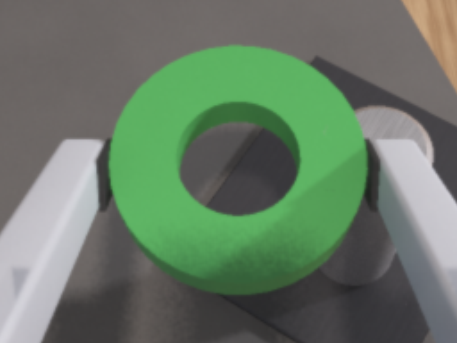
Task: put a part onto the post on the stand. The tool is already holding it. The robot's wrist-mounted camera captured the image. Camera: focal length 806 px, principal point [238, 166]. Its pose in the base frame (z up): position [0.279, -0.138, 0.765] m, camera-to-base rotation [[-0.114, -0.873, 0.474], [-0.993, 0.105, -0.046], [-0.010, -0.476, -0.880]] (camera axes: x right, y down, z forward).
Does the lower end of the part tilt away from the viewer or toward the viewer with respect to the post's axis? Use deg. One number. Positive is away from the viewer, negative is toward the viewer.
5
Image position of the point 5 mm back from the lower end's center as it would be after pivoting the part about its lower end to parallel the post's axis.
[237, 164]
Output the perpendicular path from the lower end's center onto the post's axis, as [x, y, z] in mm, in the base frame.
[10.1, -36.0, 0.0]
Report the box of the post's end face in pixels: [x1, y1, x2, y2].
[337, 108, 426, 185]
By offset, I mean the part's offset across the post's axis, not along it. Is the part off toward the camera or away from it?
toward
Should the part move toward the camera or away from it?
away
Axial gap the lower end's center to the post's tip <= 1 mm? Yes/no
No
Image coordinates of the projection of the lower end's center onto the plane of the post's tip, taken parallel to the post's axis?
[238, 199]
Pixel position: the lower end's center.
[238, 175]
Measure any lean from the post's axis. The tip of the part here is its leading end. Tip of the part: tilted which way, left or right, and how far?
2° to the left
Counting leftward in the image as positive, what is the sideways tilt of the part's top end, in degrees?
-2°
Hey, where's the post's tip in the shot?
[381, 146]
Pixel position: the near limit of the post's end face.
[377, 185]
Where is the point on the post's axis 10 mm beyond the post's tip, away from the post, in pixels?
[388, 124]
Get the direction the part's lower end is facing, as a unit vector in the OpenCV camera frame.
[0.00, 0.39, 0.92]
